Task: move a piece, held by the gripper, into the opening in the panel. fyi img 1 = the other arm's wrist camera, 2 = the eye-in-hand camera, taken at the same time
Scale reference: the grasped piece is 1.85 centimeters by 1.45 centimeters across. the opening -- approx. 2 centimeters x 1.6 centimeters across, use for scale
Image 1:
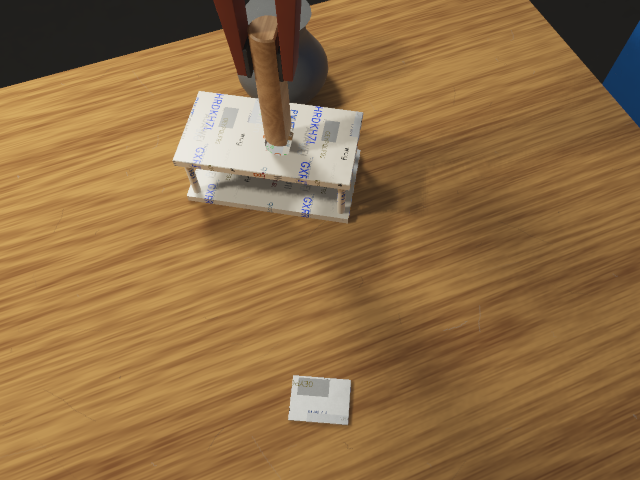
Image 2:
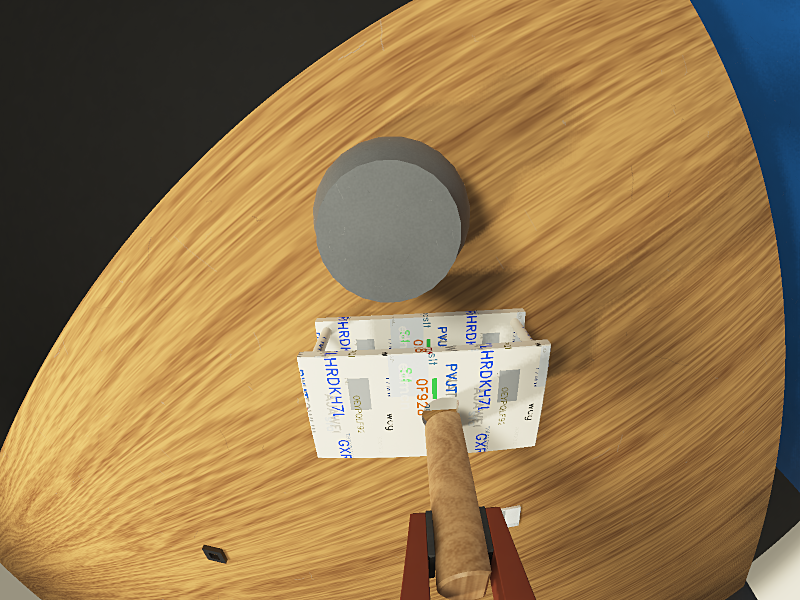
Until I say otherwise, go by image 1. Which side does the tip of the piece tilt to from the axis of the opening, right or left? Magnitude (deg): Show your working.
Tip at [280, 135]
50 mm back along its center line: [272, 70]
If it were straight, that would be at [272, 70]
The difference has a component of 0.3 px left
At about 1.97 px/mm, that's 0.3 / 1.97 = 0.2 mm
Its back end leans asin(0.2 / 50) = 0° that way
Answer: 0 degrees
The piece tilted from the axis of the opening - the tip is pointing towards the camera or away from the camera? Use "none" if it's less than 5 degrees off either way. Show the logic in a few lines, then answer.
If it were straight, the piece would be seen about 40° from end-on
It's seen about 41° from end-on
Its back end leans 41 - 40 = 1° away from the camera, so its tip points towards the camera
Answer: none
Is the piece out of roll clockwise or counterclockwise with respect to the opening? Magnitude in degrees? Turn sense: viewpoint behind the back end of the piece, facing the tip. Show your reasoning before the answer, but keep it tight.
Across its tip, its midline runs from [269, 133] to [290, 136]
Matched to the opening, that would run from [269, 133] to [290, 136]
So it's rolled about 0°
Answer: 0 degrees
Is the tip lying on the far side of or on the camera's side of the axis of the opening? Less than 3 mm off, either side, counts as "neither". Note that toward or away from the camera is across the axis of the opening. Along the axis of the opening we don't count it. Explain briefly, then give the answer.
Image 1: tip at [280, 135], opening at [281, 142]
Image 2: tip at [446, 427], opening at [444, 415]
Let g be the gap along the axis, d the offset away from image 1's camera, and s the offset to the right in image 1
s ≈ -0.1 mm
In image 1 it looks 4.1 mm out along the axis: 0.64 g + 0.77 d = 4.1
In image 2 it looks 5.0 mm out along the axis: 0.61 g - 0.78 d - 0.13 s = 5.0
Solving: g = 7.3 mm, d = -0.7 mm
Answer: neither
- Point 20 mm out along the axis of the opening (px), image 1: [278, 119]
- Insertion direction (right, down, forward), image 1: [-0.01, 0.47, 0.88]
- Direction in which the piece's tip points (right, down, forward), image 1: [0.00, 0.48, 0.88]
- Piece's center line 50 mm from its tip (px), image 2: [460, 520]
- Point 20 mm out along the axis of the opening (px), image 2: [449, 445]
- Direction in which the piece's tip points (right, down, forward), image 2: [0.00, -0.34, 0.94]
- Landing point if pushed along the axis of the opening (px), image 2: [444, 417]
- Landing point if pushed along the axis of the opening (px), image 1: [281, 143]
